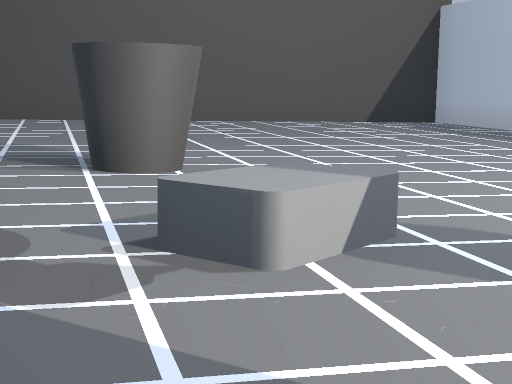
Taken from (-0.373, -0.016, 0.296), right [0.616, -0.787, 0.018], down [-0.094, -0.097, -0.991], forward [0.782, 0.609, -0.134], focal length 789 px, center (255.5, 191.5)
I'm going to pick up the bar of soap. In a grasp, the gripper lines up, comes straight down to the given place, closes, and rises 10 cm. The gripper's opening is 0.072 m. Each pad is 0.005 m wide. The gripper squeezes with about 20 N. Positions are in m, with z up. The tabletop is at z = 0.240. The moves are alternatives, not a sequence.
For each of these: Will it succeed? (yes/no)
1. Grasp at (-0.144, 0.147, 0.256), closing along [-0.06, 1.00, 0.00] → yes
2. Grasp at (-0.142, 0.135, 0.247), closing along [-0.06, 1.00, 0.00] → no
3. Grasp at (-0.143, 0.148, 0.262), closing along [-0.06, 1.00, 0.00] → yes
